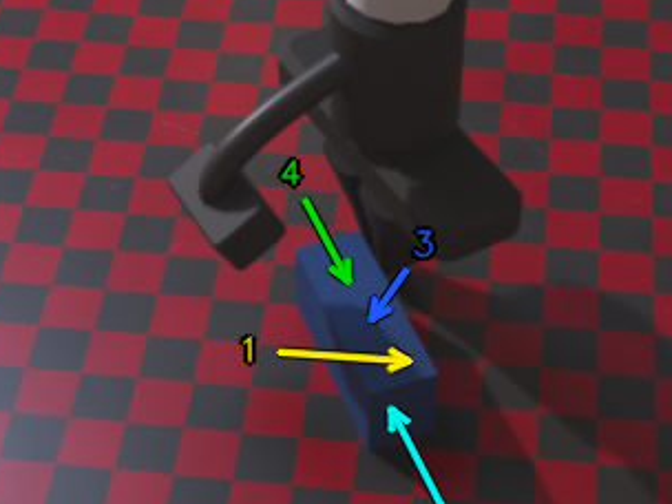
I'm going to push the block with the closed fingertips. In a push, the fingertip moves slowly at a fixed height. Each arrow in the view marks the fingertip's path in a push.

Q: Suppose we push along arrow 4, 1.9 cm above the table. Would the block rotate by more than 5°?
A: No
